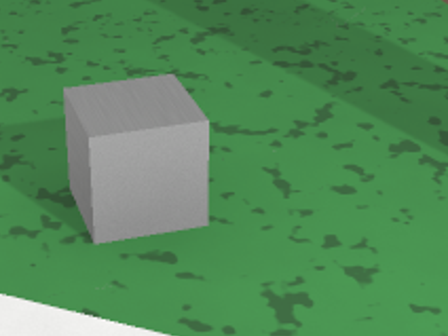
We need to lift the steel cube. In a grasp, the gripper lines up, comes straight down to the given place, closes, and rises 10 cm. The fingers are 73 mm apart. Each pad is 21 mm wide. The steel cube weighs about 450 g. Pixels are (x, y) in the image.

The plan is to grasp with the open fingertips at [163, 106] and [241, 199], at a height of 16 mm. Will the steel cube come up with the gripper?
Yes.
